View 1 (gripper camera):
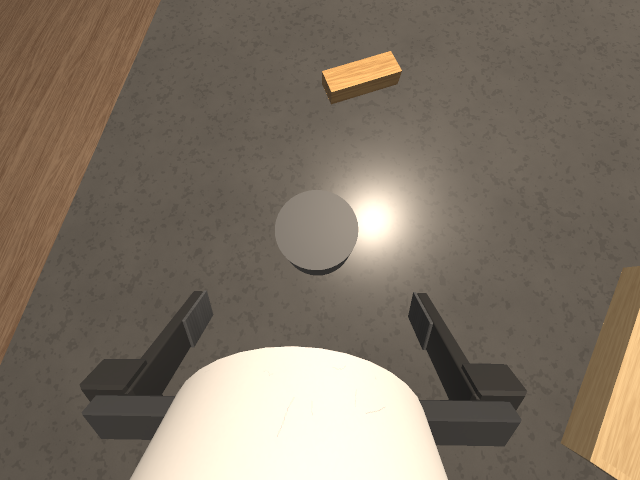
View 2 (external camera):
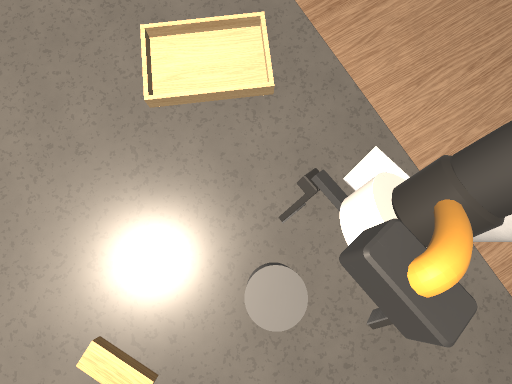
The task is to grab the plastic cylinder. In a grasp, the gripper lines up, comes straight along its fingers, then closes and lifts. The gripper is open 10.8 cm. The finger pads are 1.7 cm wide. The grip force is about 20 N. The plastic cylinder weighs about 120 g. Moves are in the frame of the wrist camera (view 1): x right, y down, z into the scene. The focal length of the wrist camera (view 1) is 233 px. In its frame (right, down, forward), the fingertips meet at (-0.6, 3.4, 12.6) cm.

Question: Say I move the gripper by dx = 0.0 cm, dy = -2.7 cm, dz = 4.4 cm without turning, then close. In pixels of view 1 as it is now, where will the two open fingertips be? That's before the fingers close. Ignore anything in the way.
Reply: (237, 249) and (386, 249)

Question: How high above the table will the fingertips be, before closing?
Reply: 4.5 cm

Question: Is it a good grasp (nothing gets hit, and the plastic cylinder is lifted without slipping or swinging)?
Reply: No
